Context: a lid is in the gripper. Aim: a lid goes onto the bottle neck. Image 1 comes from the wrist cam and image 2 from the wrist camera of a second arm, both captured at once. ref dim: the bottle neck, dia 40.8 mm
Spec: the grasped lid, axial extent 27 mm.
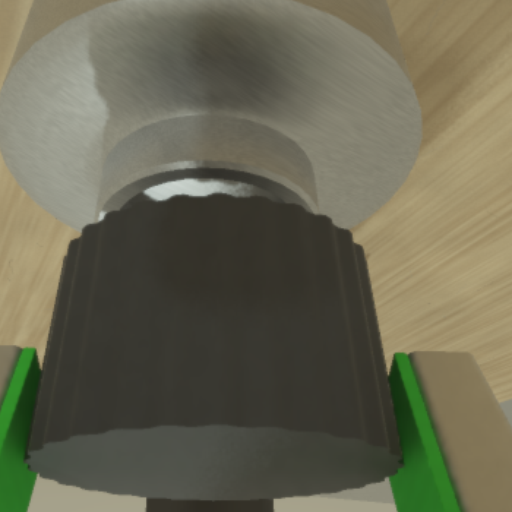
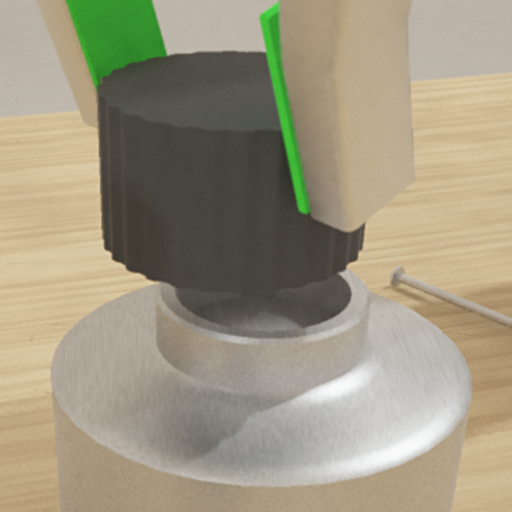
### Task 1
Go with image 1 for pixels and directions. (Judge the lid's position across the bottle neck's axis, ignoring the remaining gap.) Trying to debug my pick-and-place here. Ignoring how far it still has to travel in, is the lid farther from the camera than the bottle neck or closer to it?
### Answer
Closer
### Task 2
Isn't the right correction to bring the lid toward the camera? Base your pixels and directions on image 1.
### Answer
No
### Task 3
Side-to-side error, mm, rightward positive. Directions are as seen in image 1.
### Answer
1.4 mm
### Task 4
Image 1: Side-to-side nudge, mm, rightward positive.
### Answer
-1.4 mm
